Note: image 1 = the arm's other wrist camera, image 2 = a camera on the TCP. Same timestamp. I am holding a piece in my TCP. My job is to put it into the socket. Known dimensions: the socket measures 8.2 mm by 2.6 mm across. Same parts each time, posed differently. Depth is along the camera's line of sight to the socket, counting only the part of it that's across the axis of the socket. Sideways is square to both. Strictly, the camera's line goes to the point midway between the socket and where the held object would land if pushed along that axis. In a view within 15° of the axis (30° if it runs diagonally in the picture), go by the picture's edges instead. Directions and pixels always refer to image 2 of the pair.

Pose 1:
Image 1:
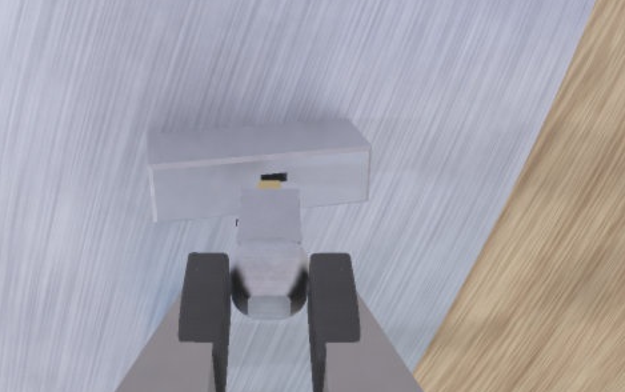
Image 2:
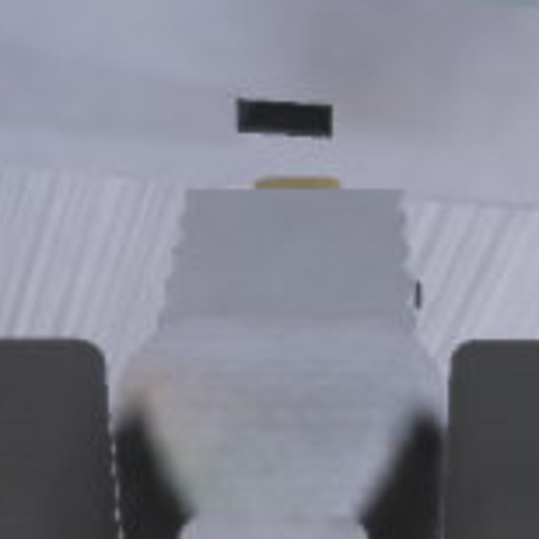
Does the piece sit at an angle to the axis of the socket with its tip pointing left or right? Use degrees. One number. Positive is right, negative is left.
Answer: -8

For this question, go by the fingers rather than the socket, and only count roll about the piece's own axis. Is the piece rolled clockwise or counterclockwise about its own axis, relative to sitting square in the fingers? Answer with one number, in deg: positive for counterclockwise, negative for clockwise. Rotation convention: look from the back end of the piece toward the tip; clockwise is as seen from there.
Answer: 0
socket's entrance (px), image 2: (284, 118)

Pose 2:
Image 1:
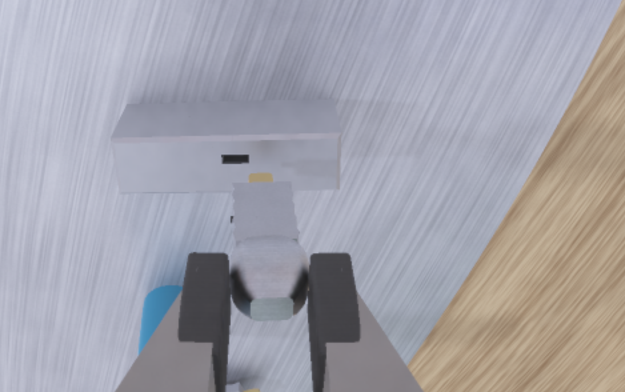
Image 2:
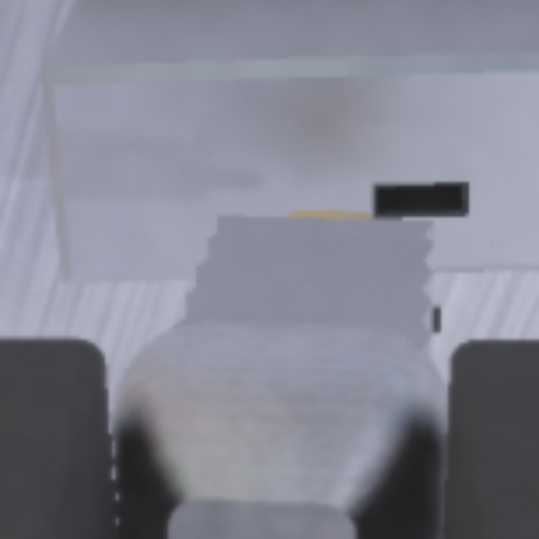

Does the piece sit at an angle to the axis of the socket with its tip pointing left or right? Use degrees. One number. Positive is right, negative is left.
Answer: 3

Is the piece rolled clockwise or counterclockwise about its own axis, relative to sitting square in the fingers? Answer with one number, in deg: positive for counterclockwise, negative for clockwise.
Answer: 0
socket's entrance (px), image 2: (421, 200)

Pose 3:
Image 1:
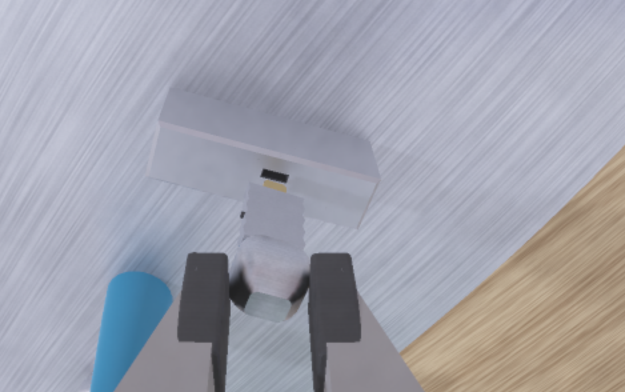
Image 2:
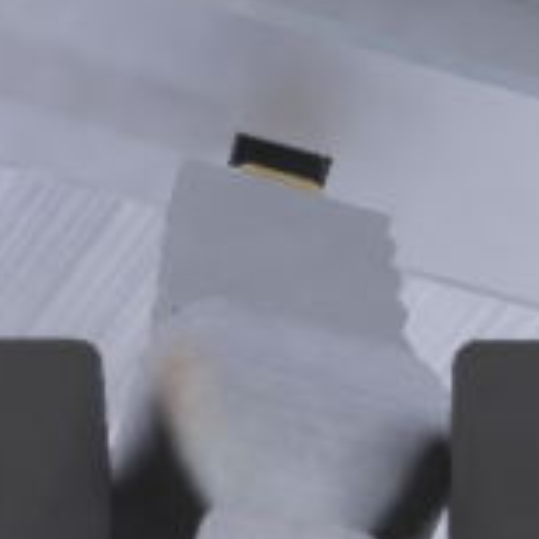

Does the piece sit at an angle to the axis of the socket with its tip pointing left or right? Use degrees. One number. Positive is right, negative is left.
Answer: -2

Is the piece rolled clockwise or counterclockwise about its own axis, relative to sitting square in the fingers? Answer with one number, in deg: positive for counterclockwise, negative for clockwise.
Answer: -18
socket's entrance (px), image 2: (280, 161)
